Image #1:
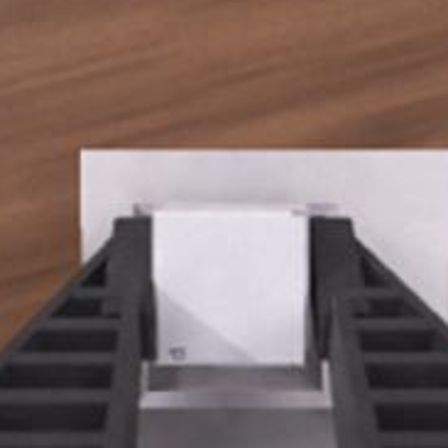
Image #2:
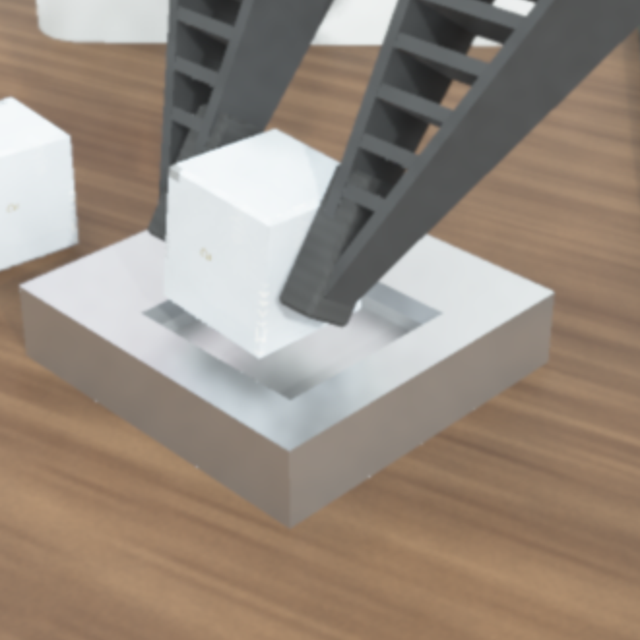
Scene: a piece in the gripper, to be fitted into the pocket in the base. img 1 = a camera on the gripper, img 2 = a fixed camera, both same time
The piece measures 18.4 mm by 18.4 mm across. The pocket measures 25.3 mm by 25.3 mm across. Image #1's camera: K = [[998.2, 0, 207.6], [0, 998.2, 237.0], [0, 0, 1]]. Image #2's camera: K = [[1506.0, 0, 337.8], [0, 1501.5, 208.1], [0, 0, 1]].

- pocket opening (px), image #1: (236, 305)
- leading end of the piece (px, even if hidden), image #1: (238, 269)
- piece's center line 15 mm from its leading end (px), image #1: (232, 283)
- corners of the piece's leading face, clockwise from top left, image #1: (175, 206), (301, 206), (300, 331), (176, 330)
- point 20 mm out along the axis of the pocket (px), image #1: (240, 324)
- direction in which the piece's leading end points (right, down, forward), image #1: [0.08, -0.09, 0.99]
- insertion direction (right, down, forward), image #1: [0.00, -0.05, 1.00]
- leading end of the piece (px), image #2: (261, 305)
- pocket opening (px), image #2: (292, 313)
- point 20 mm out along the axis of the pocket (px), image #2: (291, 181)
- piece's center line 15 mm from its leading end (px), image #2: (270, 207)
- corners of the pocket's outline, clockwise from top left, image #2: (160, 313), (293, 248), (424, 313), (290, 388)
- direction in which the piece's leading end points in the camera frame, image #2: [-0.10, 0.87, 0.48]
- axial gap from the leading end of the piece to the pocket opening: 3.4 mm
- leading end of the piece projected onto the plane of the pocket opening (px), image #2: (262, 327)
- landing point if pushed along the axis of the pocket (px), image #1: (237, 267)
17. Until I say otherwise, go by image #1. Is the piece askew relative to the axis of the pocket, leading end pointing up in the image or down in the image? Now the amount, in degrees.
3° up
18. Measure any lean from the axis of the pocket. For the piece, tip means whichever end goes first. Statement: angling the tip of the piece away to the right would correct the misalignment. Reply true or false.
false
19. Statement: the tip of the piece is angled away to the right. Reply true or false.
true
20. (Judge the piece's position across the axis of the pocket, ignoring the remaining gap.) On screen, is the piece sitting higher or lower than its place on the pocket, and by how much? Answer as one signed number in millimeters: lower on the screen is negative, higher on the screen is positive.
+5.4 mm
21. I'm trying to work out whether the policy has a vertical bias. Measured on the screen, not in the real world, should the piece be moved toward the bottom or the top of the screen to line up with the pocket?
Bottom
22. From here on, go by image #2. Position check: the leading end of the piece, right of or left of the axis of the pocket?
left
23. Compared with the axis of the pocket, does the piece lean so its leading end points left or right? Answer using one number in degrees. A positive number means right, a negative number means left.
-5
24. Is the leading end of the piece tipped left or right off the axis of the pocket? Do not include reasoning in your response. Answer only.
left
